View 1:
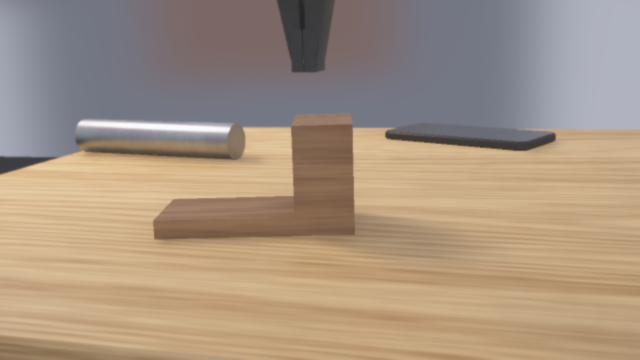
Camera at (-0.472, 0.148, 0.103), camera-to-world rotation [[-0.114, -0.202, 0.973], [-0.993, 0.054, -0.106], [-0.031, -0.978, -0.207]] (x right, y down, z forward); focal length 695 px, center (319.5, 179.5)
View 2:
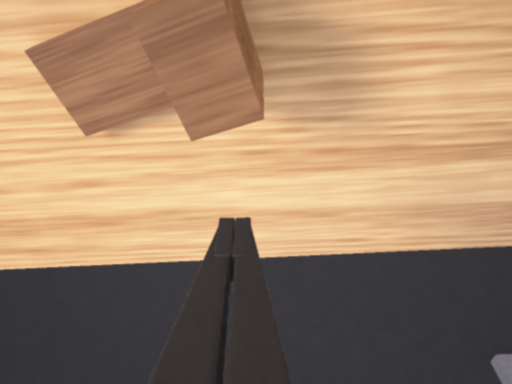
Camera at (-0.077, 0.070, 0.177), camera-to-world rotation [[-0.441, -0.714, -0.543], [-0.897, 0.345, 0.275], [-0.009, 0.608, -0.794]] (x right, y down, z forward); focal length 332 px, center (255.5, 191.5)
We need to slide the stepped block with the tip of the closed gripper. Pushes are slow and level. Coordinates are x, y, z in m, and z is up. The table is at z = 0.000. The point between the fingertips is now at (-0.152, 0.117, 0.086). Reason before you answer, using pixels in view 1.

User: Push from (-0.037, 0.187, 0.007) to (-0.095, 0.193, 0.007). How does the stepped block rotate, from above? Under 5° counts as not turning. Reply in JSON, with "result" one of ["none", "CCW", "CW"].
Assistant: Center of mass: (296, 185)
Path: (183, 193) to (165, 217)
Looking along the push, its line passes 0.073 m right of the center of mass.
Pushing on the right turns it counterclockwise.
Answer: {"result": "CCW"}
